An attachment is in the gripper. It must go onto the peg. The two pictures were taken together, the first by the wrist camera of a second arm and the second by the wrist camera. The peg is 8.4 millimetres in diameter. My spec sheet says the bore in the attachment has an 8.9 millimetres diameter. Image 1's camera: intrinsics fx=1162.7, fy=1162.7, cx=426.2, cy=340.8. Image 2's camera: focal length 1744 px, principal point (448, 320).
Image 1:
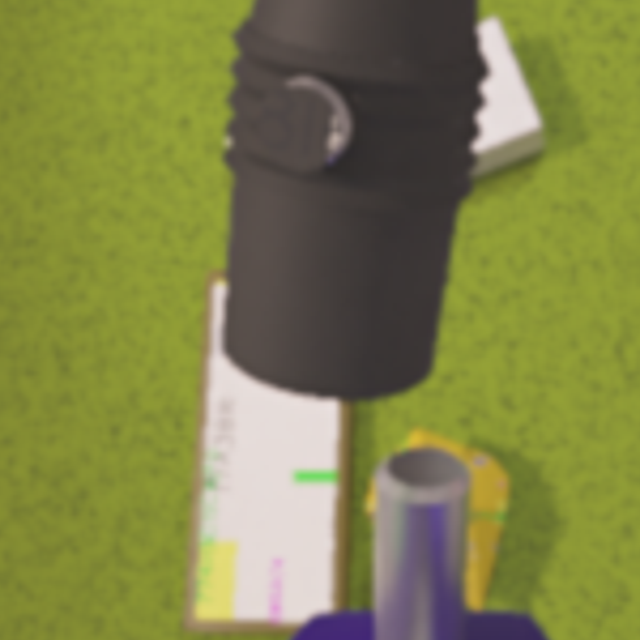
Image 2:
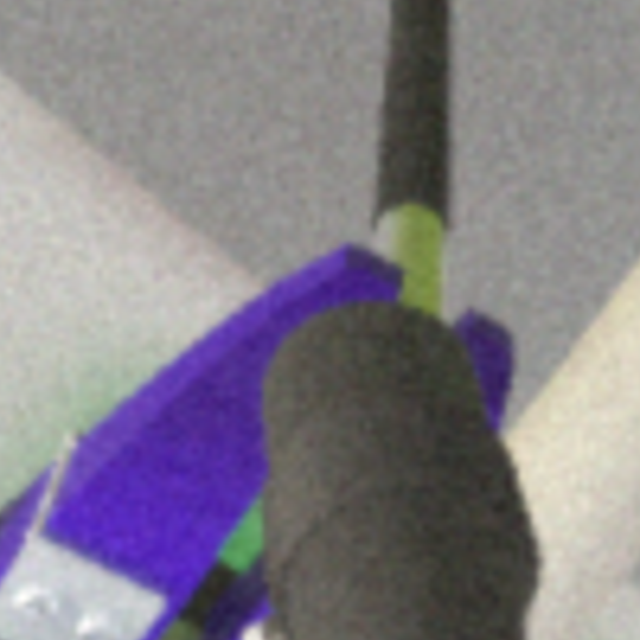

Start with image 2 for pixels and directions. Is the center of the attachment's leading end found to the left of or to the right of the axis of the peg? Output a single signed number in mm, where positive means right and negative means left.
-3.3
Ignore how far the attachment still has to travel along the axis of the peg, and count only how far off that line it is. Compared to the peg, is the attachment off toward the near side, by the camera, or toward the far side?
Toward the near side, 12.5 mm.
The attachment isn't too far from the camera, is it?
No, it isn't.
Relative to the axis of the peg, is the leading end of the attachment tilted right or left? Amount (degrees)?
8 degrees left
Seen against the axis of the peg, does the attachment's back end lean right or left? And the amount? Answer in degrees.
8 degrees right
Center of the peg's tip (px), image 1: (424, 466)
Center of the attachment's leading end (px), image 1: (327, 353)
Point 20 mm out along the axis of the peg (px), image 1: (428, 255)
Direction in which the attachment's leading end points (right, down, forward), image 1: [-0.14, 0.91, 0.40]
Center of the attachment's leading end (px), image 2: (369, 390)
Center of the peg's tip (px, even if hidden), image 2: (399, 467)
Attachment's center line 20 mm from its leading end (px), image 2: (395, 523)
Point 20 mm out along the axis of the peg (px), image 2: (393, 599)
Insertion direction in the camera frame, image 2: [0.00, -0.51, 0.86]
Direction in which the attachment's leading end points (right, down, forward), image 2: [-0.14, -0.50, 0.85]
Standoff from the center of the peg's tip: 5.9 mm
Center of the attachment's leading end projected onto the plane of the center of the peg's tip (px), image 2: (372, 357)
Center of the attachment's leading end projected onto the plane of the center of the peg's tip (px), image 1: (328, 408)
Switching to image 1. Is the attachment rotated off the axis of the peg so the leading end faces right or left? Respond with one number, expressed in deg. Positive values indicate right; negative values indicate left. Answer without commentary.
-7
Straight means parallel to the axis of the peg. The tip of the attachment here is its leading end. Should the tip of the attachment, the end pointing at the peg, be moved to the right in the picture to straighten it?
Yes
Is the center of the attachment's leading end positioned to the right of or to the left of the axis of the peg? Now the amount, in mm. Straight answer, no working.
8.6 mm left
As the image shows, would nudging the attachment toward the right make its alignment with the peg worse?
No
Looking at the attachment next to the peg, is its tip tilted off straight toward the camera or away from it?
Its tip is tilted off toward the camera.
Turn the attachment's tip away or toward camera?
away
